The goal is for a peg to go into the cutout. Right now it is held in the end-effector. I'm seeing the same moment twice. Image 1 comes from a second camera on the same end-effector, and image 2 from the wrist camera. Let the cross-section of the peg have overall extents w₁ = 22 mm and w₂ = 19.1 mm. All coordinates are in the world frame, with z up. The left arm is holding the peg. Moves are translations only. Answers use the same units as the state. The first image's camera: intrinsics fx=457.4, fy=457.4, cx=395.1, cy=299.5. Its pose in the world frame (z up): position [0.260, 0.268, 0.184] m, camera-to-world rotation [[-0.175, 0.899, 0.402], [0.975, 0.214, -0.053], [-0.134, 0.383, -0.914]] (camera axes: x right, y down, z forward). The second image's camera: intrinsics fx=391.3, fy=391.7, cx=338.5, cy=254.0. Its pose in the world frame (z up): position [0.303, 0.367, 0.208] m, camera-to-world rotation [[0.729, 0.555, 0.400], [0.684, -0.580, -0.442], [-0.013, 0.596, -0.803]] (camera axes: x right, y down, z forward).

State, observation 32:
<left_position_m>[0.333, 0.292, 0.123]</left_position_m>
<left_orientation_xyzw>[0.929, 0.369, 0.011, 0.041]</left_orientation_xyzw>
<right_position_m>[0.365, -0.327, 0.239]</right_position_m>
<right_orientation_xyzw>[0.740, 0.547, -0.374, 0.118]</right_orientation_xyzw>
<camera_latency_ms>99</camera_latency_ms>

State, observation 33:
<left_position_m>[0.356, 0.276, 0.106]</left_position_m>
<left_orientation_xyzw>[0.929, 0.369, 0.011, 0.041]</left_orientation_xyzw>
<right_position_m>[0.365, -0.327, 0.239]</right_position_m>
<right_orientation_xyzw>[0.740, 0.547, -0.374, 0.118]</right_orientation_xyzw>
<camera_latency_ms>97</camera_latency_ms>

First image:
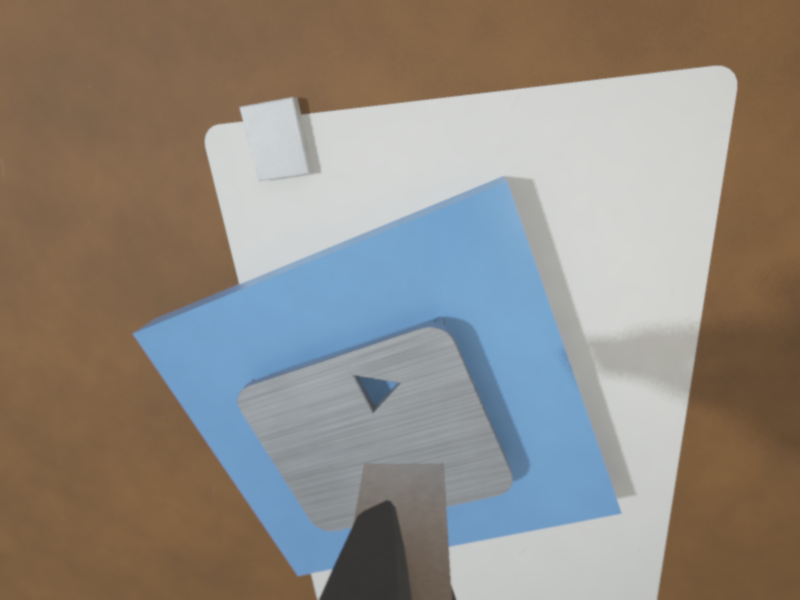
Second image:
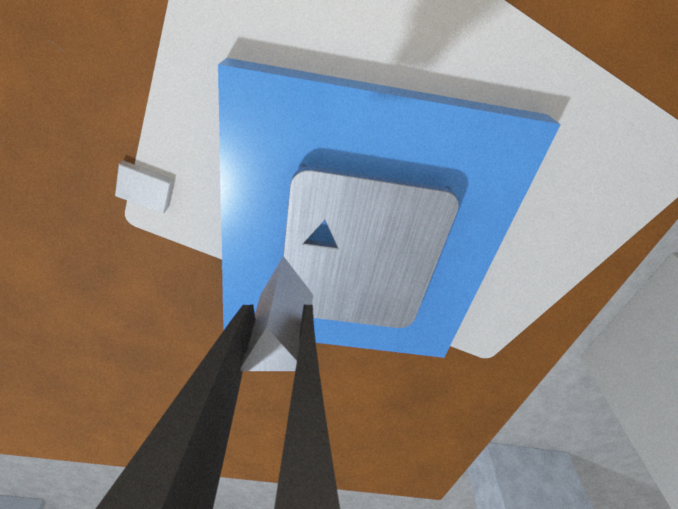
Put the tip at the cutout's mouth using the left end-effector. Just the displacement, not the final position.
[0.031, -0.018, -0.082]
